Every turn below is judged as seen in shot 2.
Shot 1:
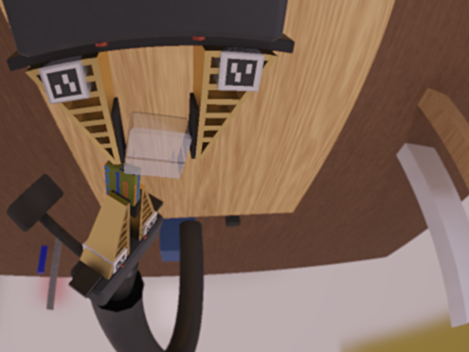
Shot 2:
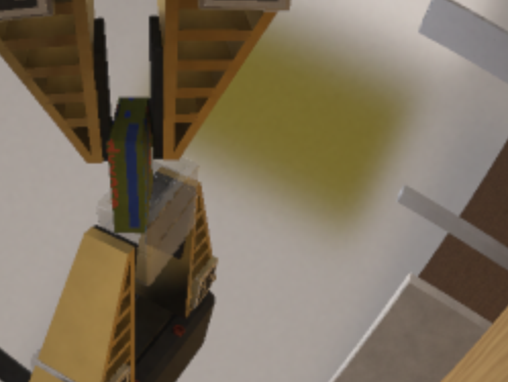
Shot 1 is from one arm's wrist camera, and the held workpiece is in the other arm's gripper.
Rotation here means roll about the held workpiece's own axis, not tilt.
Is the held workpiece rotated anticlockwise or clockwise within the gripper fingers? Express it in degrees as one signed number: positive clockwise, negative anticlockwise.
7
